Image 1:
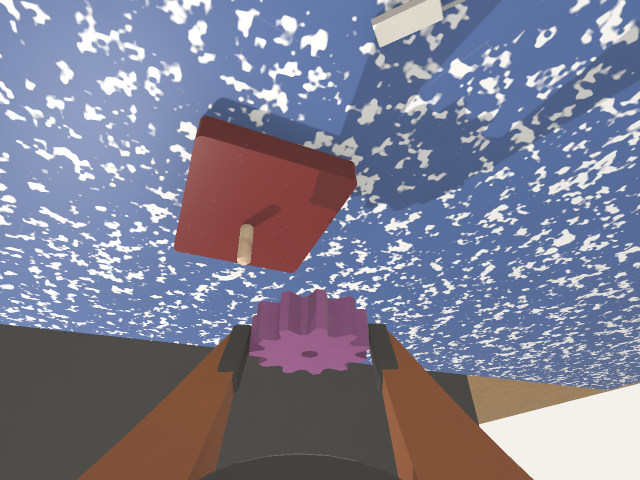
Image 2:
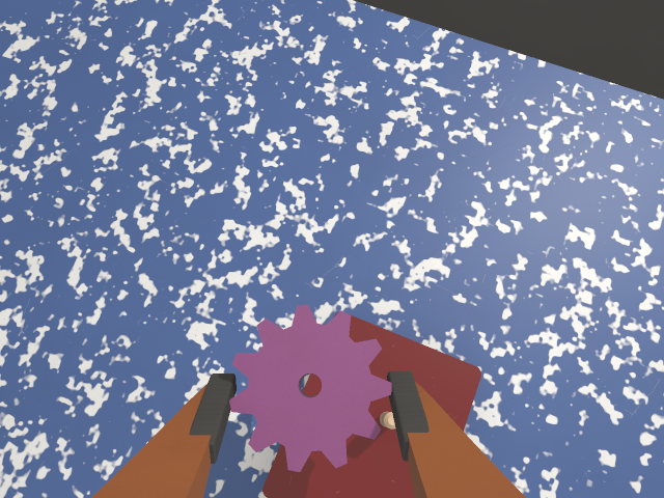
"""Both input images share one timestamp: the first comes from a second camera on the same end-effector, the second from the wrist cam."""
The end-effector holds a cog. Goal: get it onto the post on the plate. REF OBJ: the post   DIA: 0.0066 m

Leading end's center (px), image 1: [310, 318]
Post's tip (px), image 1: [243, 263]
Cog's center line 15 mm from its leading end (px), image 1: [309, 348]
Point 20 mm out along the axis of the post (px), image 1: [239, 300]
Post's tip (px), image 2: [392, 420]
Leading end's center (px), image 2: [311, 385]
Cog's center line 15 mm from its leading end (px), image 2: [310, 385]
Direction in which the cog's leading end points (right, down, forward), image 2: [0.00, 0.24, 0.97]
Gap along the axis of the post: 23.3 mm
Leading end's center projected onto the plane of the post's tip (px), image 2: [313, 387]
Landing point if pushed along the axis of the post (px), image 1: [309, 275]
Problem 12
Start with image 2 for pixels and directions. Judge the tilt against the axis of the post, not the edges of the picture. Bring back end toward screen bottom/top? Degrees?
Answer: Toward screen top, 3°
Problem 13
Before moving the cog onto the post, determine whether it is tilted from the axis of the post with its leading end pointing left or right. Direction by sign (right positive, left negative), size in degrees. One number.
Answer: -1
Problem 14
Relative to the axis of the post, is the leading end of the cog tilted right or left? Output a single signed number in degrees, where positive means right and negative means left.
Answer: -1
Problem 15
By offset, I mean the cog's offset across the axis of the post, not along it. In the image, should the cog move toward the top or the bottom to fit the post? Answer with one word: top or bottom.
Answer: bottom
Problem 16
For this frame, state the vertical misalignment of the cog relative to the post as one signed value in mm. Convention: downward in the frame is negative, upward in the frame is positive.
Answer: +13.0 mm
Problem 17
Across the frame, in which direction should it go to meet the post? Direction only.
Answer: right
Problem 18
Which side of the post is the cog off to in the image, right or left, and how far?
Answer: Left, 31.8 mm
